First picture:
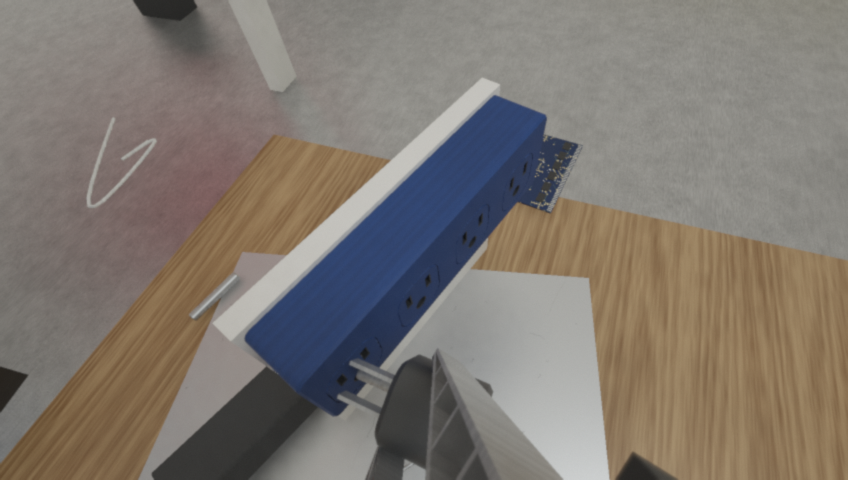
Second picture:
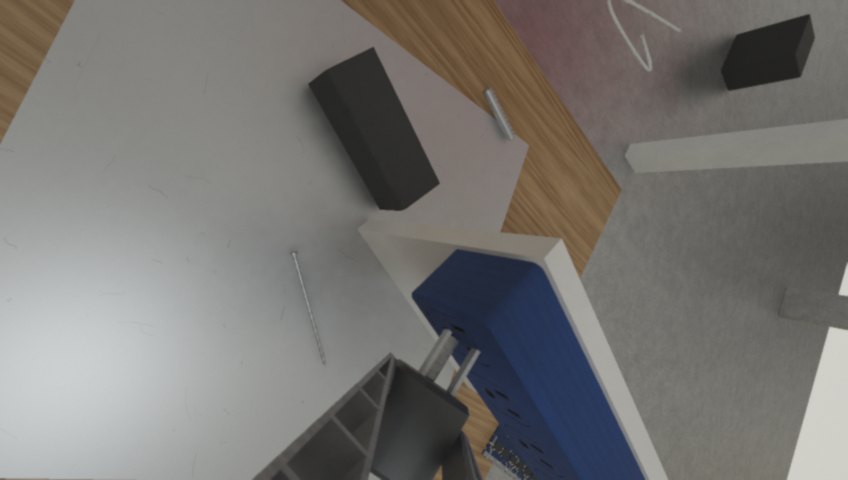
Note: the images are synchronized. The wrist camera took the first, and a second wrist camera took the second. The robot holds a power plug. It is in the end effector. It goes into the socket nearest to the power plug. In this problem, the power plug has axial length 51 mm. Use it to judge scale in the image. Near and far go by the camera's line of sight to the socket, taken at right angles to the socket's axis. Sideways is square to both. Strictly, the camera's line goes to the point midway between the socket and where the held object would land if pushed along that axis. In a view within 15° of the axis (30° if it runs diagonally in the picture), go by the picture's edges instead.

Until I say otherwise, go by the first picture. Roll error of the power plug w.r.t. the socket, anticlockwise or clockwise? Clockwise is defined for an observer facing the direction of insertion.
Anticlockwise
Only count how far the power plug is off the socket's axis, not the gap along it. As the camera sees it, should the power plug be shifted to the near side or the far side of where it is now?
the far side
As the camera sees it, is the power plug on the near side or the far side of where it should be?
the near side
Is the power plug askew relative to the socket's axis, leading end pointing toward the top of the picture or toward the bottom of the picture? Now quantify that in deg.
Down, 15 degrees
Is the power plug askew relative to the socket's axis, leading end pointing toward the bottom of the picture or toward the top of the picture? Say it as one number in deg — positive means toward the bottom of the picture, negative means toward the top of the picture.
15
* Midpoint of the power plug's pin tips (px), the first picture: (352, 374)
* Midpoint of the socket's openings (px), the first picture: (356, 370)
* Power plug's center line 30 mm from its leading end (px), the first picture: (423, 407)
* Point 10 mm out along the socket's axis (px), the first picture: (375, 386)
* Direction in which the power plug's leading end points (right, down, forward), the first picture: [-0.91, -0.31, 0.27]
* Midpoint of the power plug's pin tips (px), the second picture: (458, 338)
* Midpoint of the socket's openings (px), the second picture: (457, 336)
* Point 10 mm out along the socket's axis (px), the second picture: (440, 355)
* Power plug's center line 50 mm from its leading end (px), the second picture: (383, 461)
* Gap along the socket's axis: 1.4 mm
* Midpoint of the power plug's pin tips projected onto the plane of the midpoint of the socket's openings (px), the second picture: (461, 335)
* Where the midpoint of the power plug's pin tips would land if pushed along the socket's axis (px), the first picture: (349, 372)
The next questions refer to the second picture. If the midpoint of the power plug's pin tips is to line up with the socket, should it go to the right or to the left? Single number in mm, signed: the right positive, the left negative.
-0.7
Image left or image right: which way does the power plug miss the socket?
Image right
